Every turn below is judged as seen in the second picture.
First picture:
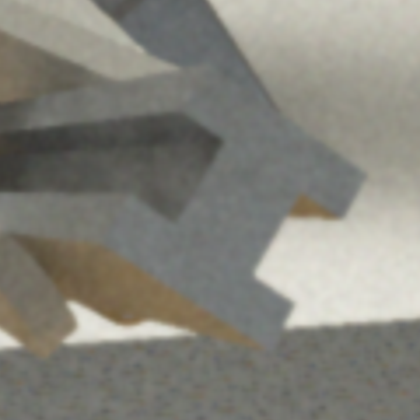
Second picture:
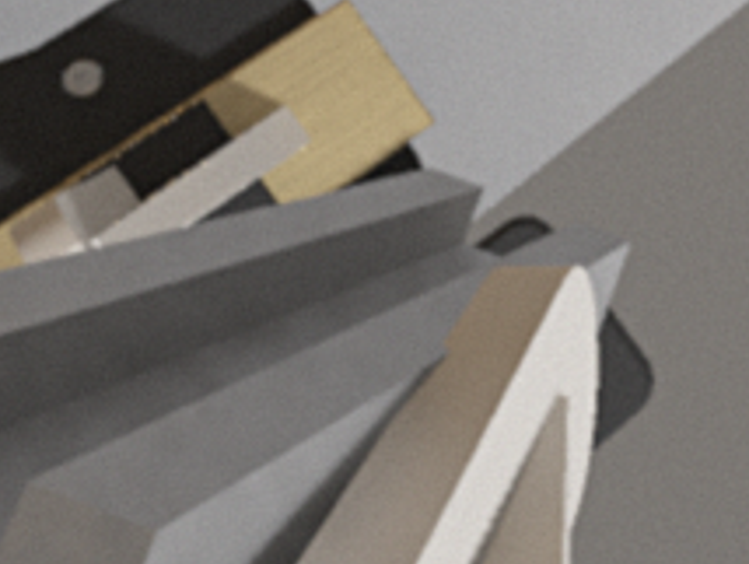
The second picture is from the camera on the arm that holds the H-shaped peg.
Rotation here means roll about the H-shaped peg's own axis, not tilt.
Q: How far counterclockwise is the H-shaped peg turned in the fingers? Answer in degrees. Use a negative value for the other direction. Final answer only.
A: -19.1
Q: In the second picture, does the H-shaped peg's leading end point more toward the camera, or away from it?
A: away
